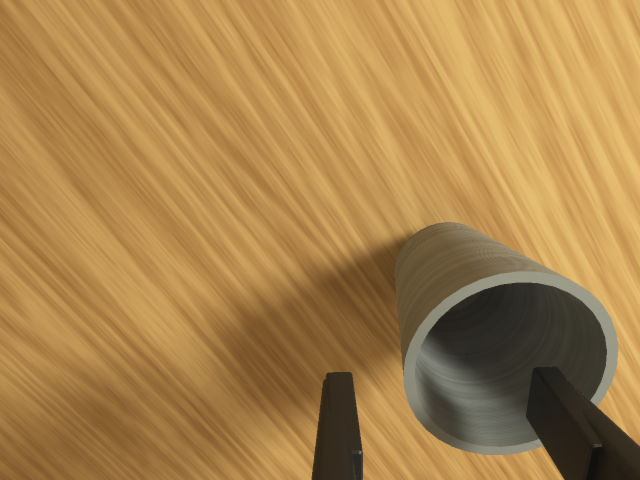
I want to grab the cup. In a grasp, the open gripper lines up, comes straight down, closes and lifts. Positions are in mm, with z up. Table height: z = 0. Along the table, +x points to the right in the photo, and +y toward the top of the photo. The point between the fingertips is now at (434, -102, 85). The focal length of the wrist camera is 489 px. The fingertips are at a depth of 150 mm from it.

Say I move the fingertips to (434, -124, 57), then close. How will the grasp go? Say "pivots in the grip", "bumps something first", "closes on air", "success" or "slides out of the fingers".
bumps something first

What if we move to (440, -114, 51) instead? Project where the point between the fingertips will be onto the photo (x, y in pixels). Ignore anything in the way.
(429, 366)
